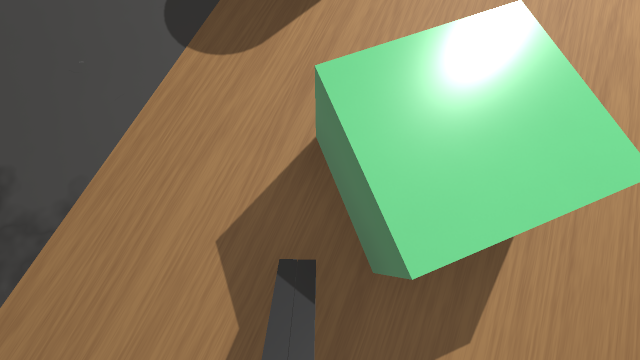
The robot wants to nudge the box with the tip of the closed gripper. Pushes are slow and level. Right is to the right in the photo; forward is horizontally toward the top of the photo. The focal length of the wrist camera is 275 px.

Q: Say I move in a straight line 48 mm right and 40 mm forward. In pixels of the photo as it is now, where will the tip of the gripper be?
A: (386, 198)

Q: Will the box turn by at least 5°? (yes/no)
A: no

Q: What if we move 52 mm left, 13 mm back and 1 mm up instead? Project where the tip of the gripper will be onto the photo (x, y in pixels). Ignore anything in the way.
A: (192, 302)
